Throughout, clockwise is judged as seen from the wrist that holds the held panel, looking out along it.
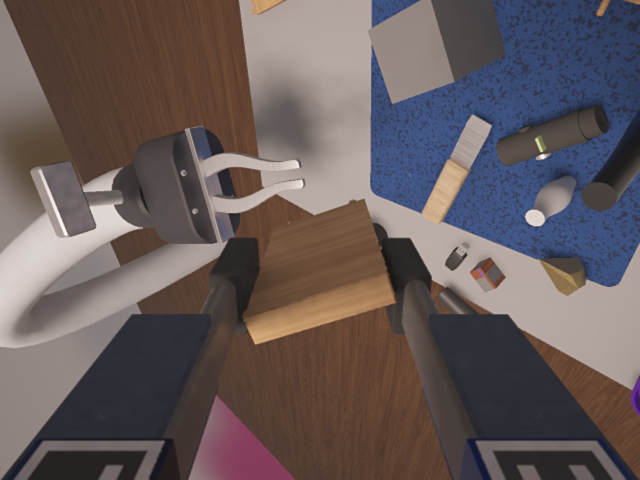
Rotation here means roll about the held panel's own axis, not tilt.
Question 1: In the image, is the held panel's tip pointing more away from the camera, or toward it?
Away
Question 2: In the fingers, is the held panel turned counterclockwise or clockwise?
Counterclockwise
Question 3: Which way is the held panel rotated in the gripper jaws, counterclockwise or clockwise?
Counterclockwise
